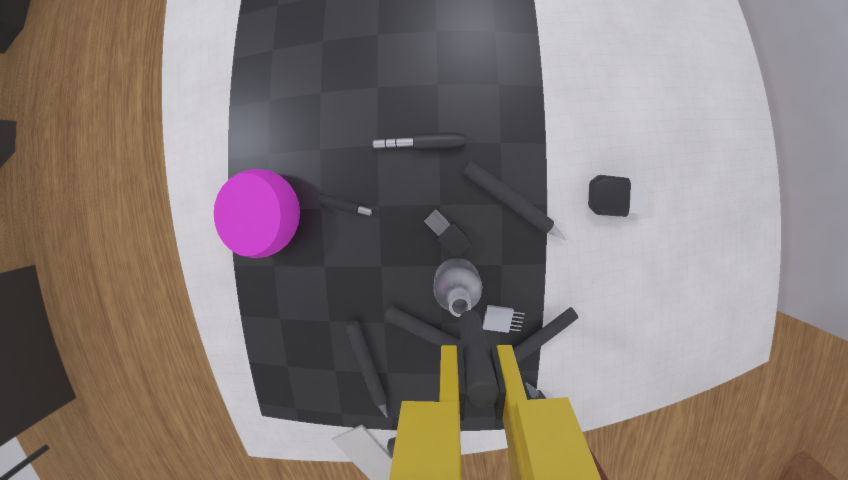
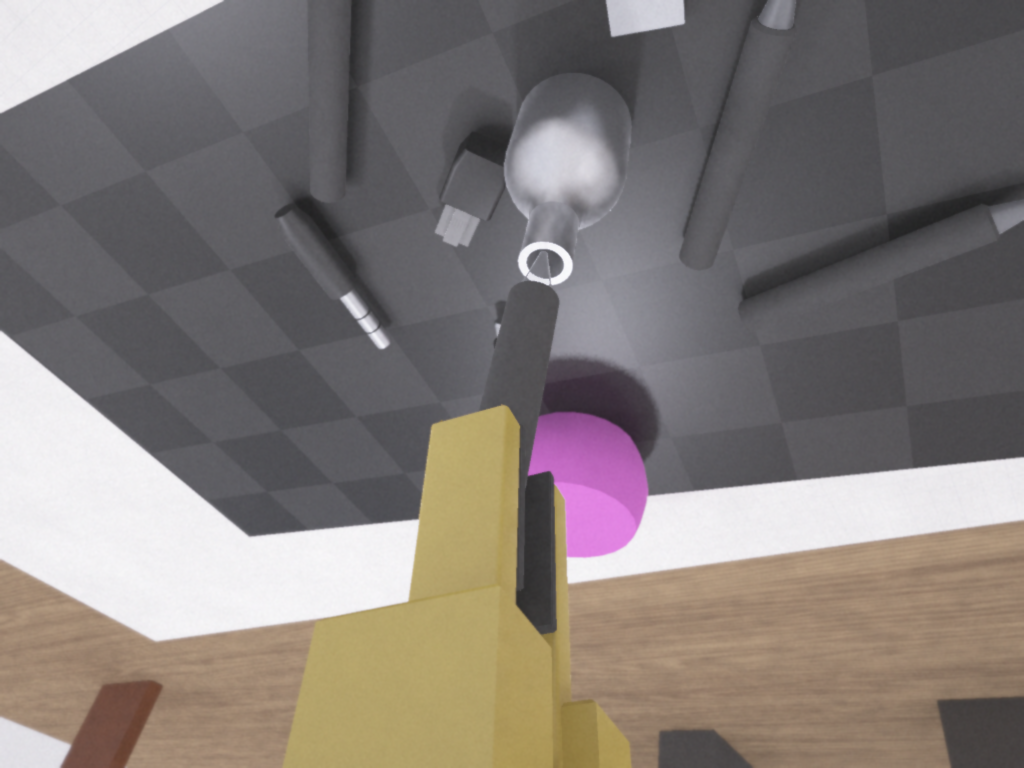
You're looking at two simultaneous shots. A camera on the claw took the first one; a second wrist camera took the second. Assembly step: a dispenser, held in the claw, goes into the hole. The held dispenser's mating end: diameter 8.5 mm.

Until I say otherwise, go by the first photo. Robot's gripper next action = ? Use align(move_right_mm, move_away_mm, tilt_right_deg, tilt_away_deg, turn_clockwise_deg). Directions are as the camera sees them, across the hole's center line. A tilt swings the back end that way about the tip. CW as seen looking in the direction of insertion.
align(-4.0, -2.3, 0, 0, 0)
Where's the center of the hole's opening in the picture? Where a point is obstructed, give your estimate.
(460, 306)
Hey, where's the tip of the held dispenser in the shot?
(467, 310)
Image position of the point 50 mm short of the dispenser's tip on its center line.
(474, 346)
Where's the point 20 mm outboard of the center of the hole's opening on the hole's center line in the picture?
(461, 318)
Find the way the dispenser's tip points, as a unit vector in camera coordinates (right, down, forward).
[0.04, -0.14, 0.99]
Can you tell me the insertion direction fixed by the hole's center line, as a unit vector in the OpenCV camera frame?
[0.04, -0.14, 0.99]
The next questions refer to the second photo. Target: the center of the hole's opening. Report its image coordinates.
(545, 263)
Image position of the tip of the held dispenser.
(543, 253)
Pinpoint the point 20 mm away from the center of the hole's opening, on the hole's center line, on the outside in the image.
(533, 321)
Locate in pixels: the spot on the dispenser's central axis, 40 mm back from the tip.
(516, 380)
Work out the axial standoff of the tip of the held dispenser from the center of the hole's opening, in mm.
2.0 mm
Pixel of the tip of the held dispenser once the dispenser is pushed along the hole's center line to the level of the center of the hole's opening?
(545, 248)
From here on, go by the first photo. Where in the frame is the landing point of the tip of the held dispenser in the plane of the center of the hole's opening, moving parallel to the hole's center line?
(467, 309)
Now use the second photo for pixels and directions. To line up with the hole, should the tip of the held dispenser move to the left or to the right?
right
